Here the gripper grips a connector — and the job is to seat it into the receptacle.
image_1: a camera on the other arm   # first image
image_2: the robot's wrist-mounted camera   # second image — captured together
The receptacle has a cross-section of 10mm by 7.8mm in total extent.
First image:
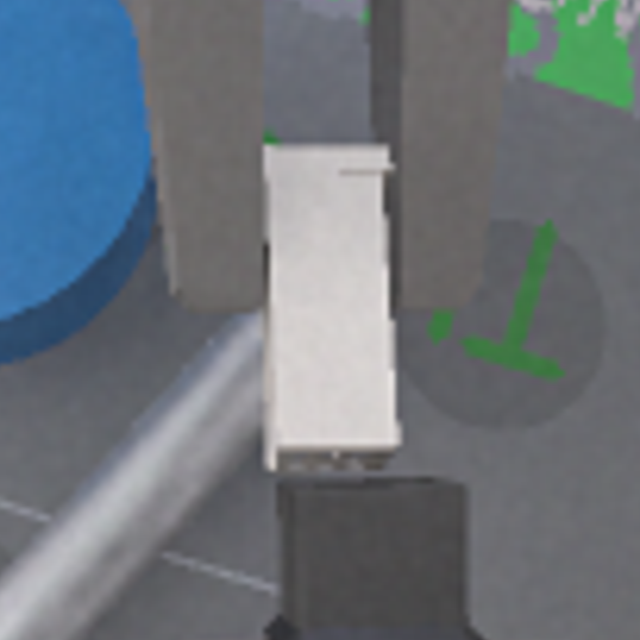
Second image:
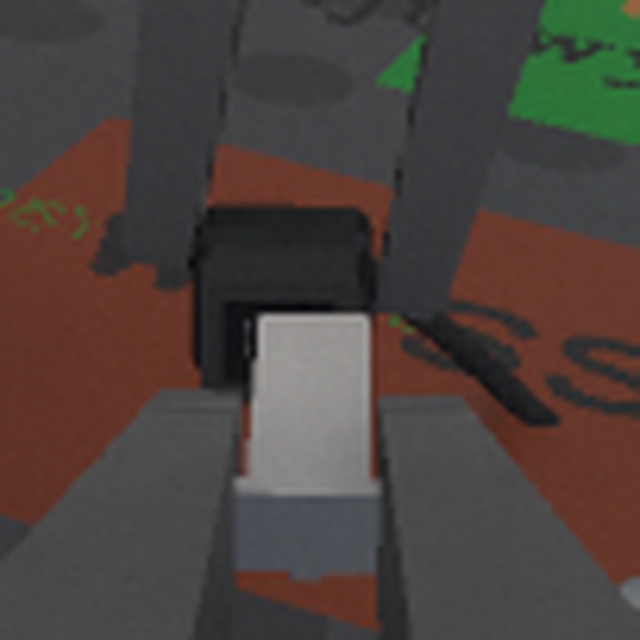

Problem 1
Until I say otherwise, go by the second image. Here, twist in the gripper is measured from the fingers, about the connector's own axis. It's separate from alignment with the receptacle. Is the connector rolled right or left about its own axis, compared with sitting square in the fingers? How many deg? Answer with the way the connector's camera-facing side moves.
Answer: 0°

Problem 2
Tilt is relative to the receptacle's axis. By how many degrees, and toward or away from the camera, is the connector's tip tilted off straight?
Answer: 18 degrees, toward the camera.

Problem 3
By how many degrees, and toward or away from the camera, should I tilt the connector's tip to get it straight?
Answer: 18 degrees, away from the camera.

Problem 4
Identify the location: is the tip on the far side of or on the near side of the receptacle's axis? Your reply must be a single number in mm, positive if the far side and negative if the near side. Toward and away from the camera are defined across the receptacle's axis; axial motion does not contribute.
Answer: -0.4

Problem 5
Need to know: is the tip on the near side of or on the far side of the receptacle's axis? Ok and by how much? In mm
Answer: Near side, 0.4 mm
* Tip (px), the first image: [332, 461]
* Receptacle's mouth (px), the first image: [370, 482]
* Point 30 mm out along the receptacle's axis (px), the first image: [365, 110]
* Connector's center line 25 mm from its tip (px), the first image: [316, 174]
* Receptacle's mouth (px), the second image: [279, 343]
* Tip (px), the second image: [314, 347]
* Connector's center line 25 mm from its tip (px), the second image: [307, 528]
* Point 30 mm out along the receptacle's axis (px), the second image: [269, 457]
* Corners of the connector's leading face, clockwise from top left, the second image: [259, 310], [370, 313], [367, 382], [259, 379]
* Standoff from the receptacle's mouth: 1.8 mm
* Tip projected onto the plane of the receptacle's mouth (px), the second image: [314, 341]
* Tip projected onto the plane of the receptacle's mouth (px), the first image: [332, 483]
